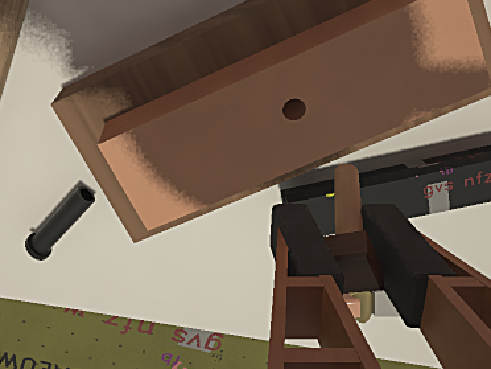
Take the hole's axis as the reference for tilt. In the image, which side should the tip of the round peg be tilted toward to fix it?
Left
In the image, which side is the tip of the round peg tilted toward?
Right
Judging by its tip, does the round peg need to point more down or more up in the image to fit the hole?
down
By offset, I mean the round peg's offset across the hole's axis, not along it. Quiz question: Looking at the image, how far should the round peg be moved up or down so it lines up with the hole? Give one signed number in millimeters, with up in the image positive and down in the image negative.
+2.7 mm
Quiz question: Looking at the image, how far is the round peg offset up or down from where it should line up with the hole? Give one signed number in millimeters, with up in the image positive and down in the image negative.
-2.7 mm
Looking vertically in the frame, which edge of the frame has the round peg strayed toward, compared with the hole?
The bottom edge
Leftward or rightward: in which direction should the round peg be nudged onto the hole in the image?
Leftward
